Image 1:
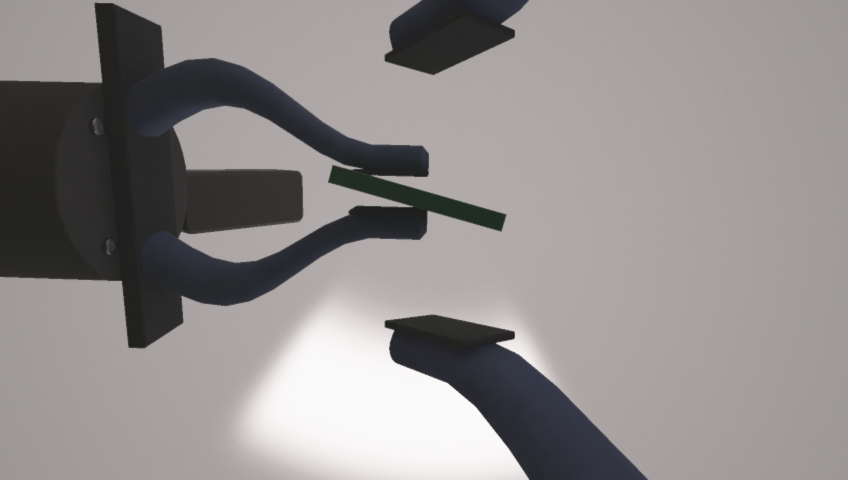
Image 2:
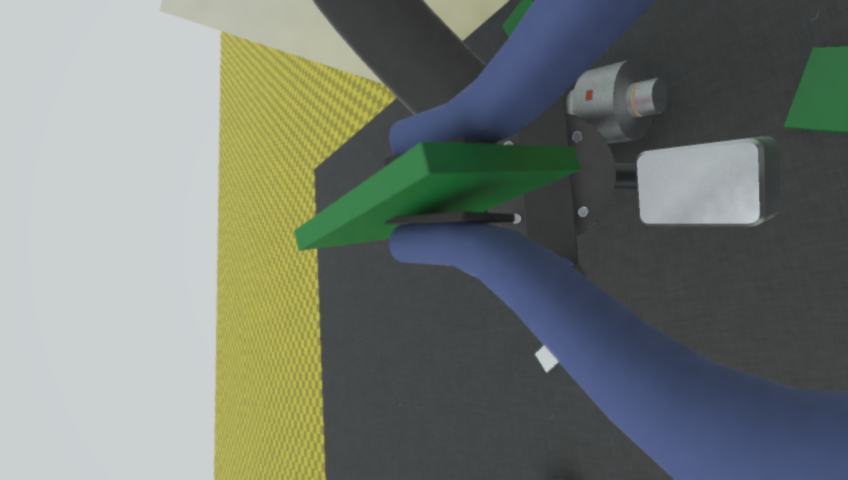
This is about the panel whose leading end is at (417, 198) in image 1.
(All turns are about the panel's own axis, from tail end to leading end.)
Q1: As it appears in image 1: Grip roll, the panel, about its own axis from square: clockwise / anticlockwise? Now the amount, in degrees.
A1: 14° clockwise
